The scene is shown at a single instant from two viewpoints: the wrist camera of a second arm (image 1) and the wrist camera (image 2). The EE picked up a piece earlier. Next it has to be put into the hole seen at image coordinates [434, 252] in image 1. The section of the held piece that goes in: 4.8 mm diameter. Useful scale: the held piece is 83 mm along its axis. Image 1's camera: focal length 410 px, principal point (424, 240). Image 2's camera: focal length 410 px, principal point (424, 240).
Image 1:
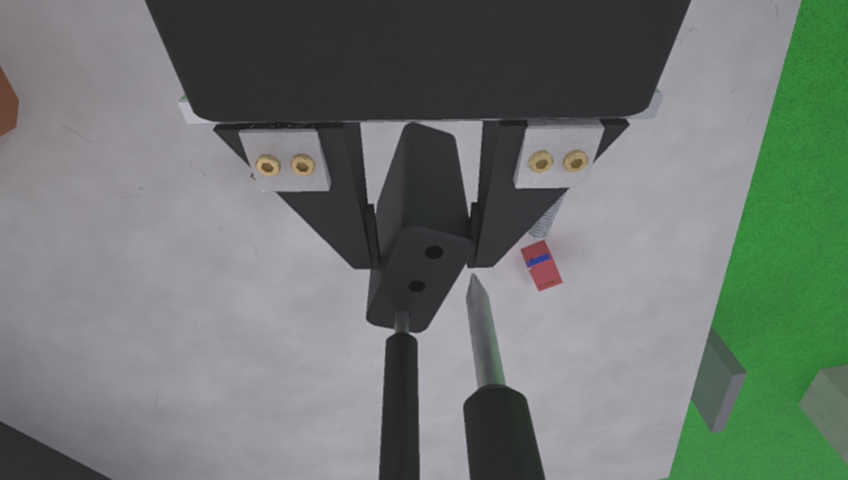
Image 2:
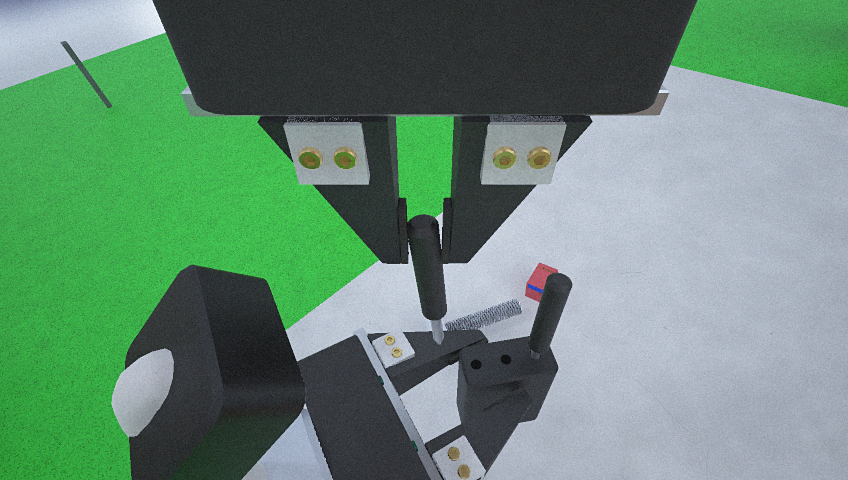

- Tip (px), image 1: (473, 273)
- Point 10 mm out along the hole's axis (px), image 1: (435, 277)
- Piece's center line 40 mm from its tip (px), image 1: (504, 464)
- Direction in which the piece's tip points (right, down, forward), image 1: [-0.02, -0.62, 0.79]
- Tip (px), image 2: (439, 344)
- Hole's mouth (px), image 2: (476, 364)
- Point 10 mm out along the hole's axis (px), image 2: (477, 355)
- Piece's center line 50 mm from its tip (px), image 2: (430, 282)
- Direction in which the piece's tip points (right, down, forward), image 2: [0.09, 0.65, 0.75]
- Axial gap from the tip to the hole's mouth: 24.8 mm
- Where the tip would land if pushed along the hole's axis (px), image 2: (439, 368)
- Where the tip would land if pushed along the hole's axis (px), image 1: (462, 205)
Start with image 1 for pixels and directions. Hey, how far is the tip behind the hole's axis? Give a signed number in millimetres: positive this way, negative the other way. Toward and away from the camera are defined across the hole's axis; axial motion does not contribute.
-16.2
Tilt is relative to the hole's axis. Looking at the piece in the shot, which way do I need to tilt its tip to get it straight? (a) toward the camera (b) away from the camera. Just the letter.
a
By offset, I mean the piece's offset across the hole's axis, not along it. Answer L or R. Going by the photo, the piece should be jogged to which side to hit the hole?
L
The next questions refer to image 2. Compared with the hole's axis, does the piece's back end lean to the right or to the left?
Left
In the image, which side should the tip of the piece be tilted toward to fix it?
Left
